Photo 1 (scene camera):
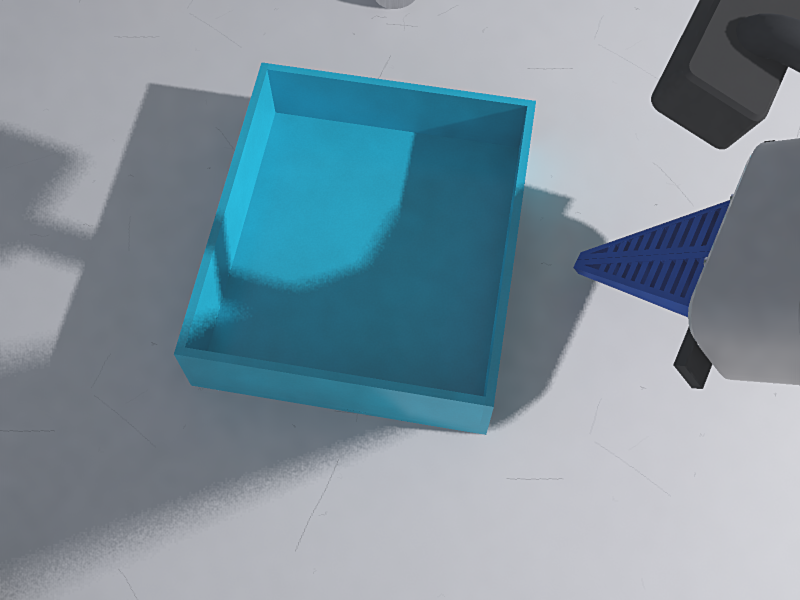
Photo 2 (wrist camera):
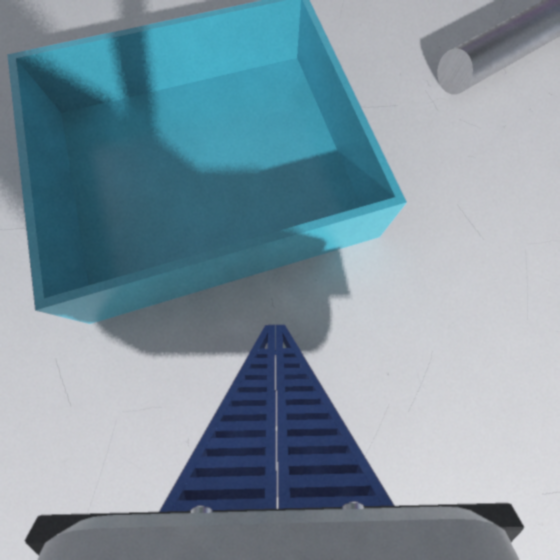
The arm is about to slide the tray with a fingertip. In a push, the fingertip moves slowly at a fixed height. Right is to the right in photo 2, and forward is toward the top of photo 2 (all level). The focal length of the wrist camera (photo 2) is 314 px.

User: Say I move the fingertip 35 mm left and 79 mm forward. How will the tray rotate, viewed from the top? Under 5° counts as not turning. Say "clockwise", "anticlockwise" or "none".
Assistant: none
